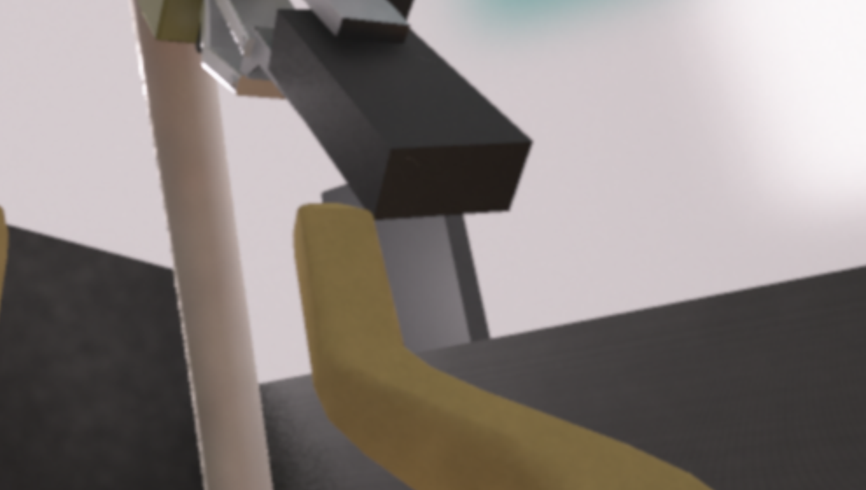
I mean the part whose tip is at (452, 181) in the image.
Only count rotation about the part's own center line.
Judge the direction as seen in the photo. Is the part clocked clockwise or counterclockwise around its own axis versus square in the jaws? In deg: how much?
counterclockwise, 7°
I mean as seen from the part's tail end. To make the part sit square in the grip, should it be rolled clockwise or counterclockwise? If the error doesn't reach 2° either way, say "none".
counterclockwise
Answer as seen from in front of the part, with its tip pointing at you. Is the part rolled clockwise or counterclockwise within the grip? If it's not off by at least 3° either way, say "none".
counterclockwise
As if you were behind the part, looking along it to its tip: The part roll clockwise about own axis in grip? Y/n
yes
